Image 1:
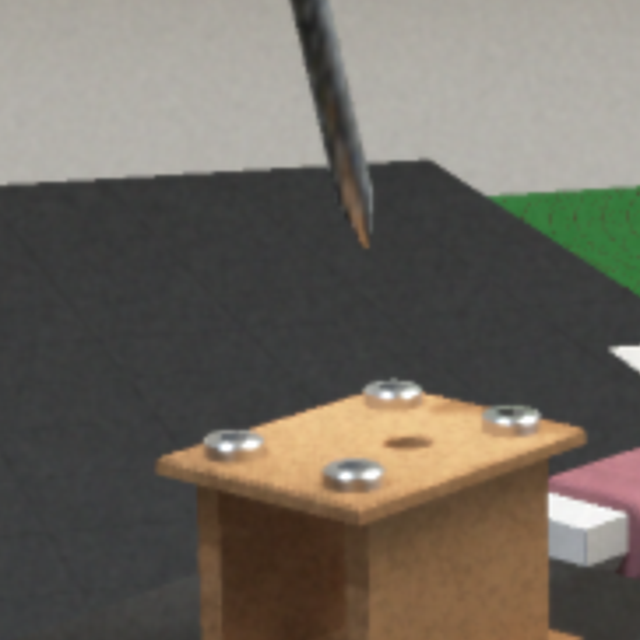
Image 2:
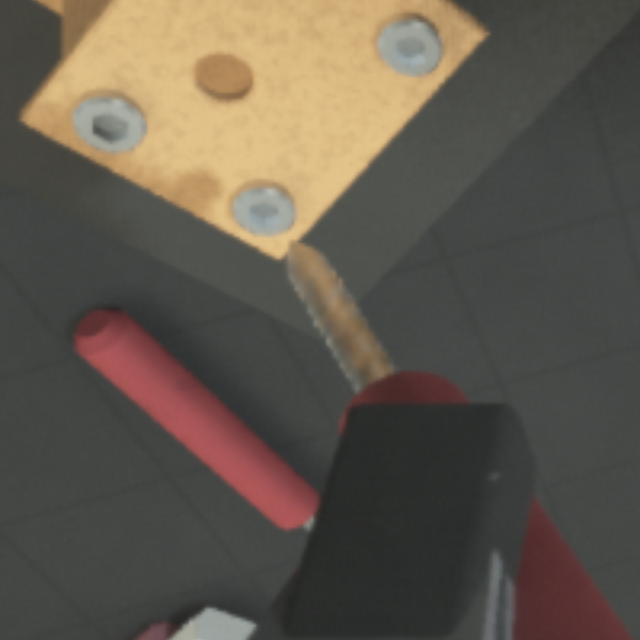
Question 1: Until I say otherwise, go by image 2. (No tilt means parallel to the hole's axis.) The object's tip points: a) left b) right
a
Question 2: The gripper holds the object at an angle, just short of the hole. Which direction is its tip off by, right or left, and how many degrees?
Left, 10 degrees
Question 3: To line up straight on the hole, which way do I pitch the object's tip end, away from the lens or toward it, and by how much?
Toward the lens, 13°
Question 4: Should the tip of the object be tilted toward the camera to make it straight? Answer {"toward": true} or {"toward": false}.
{"toward": true}
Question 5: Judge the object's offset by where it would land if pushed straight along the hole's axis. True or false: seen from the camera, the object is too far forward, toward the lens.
False
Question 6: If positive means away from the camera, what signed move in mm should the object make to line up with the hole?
-4.6 mm
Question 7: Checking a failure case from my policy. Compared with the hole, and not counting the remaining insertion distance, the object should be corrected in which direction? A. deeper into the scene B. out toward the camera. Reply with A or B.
B
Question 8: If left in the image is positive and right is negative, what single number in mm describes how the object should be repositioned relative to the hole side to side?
+4.2 mm
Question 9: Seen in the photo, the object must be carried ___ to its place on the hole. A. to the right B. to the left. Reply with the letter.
B
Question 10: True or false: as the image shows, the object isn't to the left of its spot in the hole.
True
